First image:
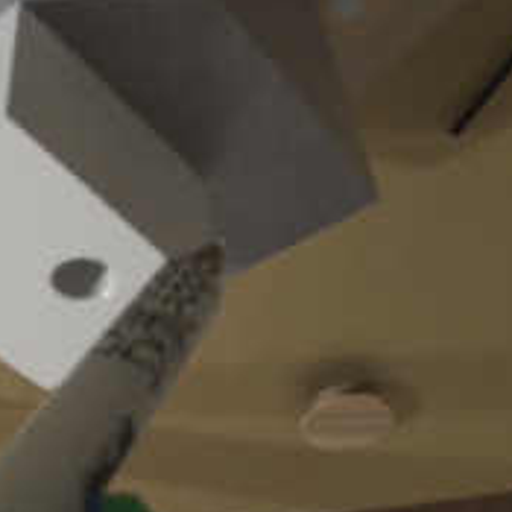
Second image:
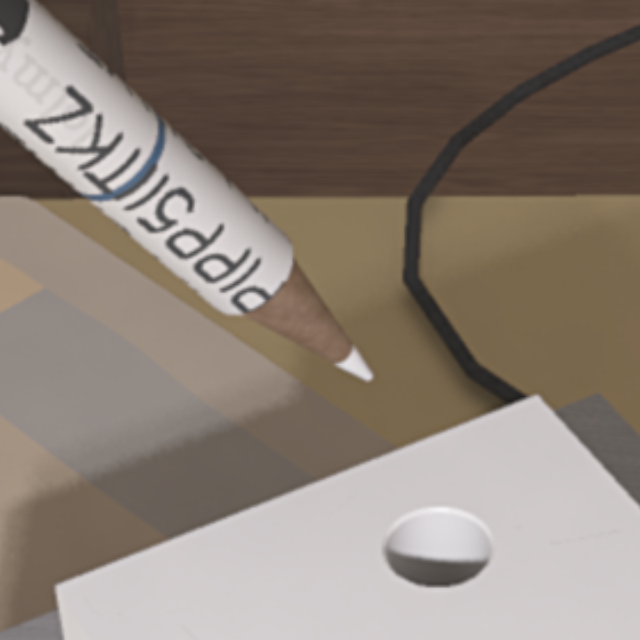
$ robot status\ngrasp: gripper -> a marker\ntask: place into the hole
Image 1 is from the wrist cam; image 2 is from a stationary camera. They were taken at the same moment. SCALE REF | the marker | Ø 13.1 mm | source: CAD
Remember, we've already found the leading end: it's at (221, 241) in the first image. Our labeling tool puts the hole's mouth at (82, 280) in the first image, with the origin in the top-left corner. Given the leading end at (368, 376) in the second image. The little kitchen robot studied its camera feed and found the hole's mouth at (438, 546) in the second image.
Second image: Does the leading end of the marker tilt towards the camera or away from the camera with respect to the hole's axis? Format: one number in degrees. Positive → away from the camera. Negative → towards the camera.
16
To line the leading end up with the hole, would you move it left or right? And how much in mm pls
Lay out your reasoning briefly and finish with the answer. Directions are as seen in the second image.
Leading end at (368, 376), hole at (438, 546)
Gap along the axis ≈ 1.8 mm
Pushed straight in, it lands at (368, 386)
Its miss has a component of 65.7 px left
Scale that way ≈ 7.52 px/mm
Offset = 65.7 / 7.52 = 8.7 mm
Answer: 8.7 mm right
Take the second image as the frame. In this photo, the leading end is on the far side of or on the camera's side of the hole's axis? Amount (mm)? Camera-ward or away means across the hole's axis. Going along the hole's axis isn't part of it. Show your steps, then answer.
The second image: leading end at (368, 376), hole at (438, 546)
The first image: leading end at (221, 241), hole at (82, 280)
Let g be the gap along the axis, d the offset away from the second image's camera, and s the offset to the right in the second image
s ≈ -8.7 mm
In the second image it looks 23.6 mm out along the axis: 0.7 g + 0.71 d + 0.01 s = 23.6
In the first image it looks 28.9 mm across the axis (right is positive): 0.98 d + 0.21 s = 28.9
Solving: g = 2.0 mm, d = 31.4 mm
Answer: 31.4 mm to the far side
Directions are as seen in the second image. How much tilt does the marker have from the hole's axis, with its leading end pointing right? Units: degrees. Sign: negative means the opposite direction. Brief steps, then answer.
Leading end at (368, 376)
50 mm back along its center line: (155, 186)
If it were straight, that would be at (358, 73)
The difference has a component of 203.6 px left
At about 8.26 px/mm, that's 203.6 / 8.26 = 24.6 mm
Its rear end leans asin(24.6 / 50) = 29° that way, so its leading end points right
Answer: 29
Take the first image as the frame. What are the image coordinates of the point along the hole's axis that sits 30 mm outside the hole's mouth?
(80, 392)
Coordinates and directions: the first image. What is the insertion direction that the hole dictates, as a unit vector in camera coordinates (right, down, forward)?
[0.06, -0.75, 0.66]
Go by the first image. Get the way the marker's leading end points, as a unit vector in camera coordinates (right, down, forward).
[0.40, -0.33, 0.86]
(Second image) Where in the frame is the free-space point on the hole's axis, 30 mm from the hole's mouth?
(436, 372)
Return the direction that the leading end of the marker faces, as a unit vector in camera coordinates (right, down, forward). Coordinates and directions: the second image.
[0.42, 0.45, 0.79]
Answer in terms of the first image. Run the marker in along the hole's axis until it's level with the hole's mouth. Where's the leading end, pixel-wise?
(221, 235)
